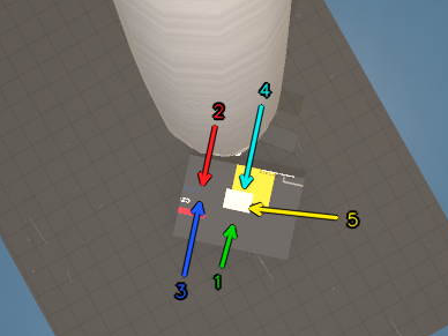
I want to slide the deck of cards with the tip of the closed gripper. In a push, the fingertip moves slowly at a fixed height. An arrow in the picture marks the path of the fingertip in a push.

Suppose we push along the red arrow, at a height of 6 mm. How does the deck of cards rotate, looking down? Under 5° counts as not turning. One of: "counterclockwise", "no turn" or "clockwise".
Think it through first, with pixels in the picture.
The push goes from (214, 126) to (202, 183).
In the picture, it goes mostly down.
The center of mass is at (238, 206).
The push's line passes left of the center of mass.
Pushing down, left of the center of mass, turns it counterclockwise.
Answer: counterclockwise
